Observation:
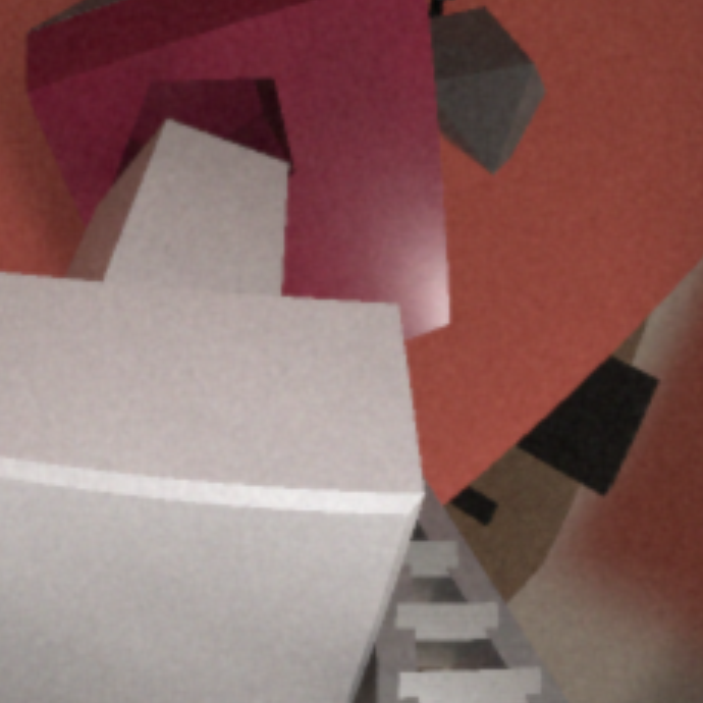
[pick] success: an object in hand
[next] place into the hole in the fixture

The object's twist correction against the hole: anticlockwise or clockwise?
The twist correction is anticlockwise.
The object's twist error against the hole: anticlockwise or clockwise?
The twist error is clockwise.
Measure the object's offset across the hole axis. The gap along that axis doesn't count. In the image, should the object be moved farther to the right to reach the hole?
Yes
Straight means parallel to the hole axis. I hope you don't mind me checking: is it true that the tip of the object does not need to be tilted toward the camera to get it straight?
No
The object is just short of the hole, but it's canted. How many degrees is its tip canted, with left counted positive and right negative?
-16°
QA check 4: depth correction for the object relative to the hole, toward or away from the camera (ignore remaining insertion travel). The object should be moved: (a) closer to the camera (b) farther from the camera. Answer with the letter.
a
